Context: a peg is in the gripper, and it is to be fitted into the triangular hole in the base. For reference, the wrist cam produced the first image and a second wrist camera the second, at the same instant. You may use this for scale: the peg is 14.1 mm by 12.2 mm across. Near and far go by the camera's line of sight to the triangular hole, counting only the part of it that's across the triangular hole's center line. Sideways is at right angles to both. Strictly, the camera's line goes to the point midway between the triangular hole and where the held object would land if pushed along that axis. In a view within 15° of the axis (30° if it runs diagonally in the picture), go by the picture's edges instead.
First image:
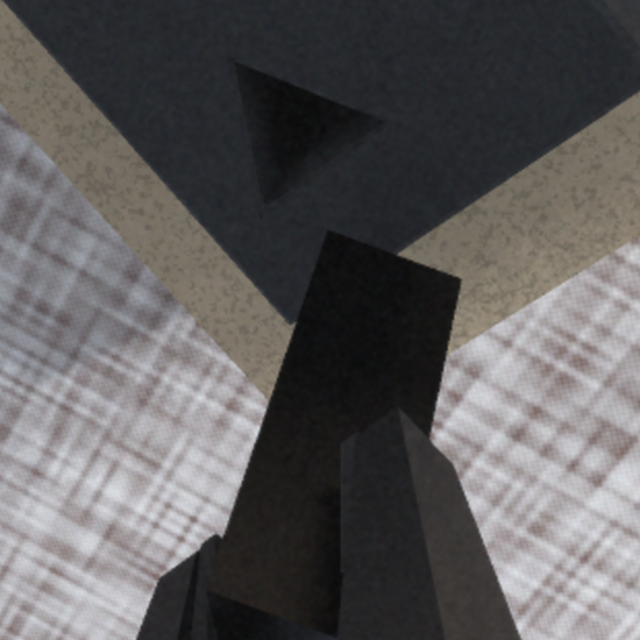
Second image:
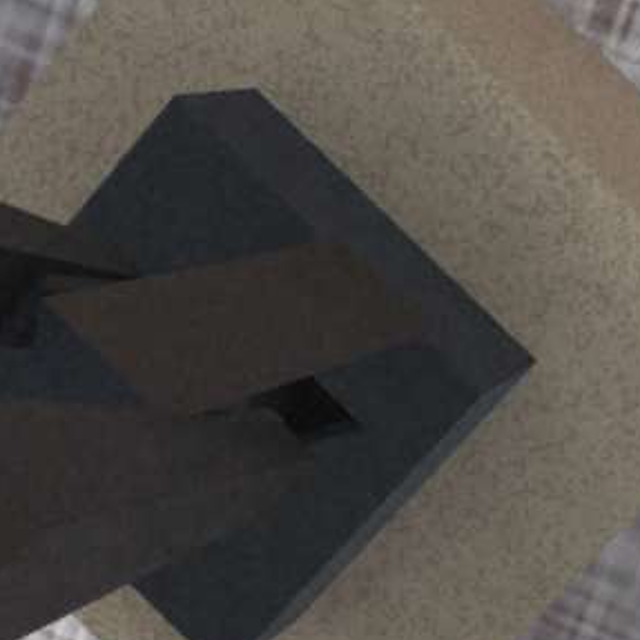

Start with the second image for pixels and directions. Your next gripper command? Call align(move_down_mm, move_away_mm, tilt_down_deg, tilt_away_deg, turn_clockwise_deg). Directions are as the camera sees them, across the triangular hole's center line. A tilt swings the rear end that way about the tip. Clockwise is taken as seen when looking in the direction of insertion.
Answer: align(5.8, 15.5, 2, -1, 1)
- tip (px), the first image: x=380, y=288
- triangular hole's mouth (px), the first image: x=292, y=133
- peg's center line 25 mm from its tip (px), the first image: x=346, y=414
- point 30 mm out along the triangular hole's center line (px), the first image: x=227, y=272
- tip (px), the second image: x=365, y=313
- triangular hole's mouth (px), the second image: x=285, y=408
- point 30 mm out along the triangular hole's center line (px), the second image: x=170, y=463
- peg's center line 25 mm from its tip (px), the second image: x=268, y=341
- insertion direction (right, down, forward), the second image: [0.20, -0.16, 0.97]
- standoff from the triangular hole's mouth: 7 mm
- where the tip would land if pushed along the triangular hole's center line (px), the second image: x=385, y=305
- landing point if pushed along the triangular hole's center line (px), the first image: x=390, y=258

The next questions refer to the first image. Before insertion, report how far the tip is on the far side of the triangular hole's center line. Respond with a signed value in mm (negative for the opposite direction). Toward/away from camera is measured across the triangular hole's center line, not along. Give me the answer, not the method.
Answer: +9

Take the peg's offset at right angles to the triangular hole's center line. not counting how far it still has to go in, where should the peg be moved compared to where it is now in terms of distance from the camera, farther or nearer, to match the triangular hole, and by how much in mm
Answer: nearer, 9 mm
